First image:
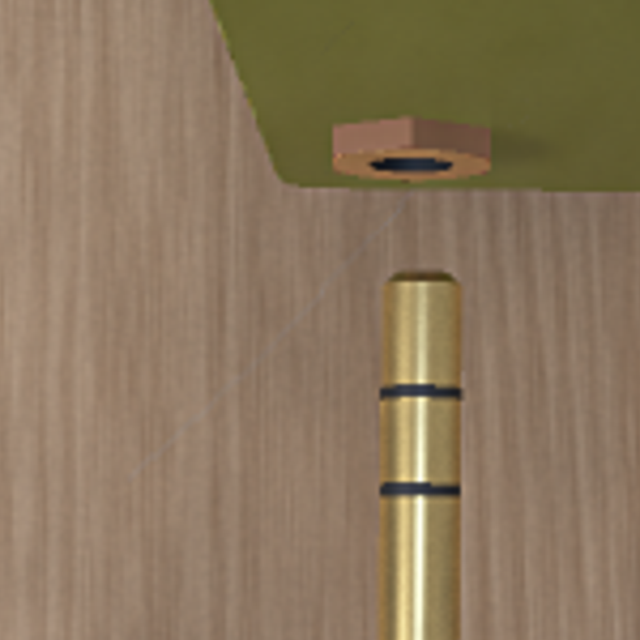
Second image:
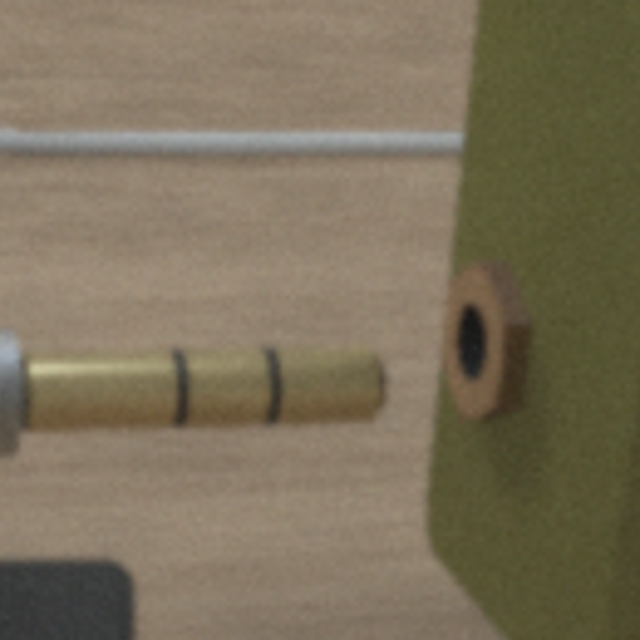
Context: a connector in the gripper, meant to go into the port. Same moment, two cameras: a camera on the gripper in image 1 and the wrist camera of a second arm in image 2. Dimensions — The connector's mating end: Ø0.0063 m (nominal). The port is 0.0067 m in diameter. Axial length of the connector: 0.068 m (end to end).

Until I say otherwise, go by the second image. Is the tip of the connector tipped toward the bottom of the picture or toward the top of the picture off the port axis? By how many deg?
0 deg
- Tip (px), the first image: (422, 274)
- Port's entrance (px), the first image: (411, 165)
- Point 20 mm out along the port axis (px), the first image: (408, 420)
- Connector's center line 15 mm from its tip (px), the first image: (420, 464)
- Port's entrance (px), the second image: (471, 342)
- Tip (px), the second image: (377, 384)
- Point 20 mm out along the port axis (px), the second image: (236, 347)
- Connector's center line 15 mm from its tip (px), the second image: (198, 388)
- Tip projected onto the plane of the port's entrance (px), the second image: (472, 381)
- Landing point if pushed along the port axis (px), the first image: (423, 172)
